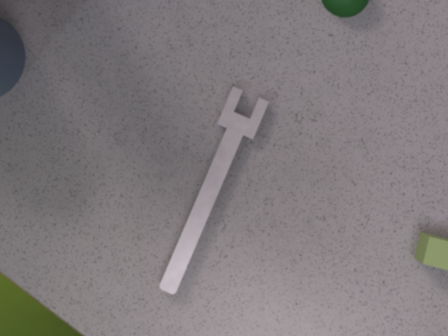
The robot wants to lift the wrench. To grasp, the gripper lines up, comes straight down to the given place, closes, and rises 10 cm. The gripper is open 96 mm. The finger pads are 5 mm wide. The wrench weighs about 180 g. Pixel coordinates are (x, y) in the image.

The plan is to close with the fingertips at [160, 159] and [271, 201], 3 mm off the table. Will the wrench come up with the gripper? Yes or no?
Yes
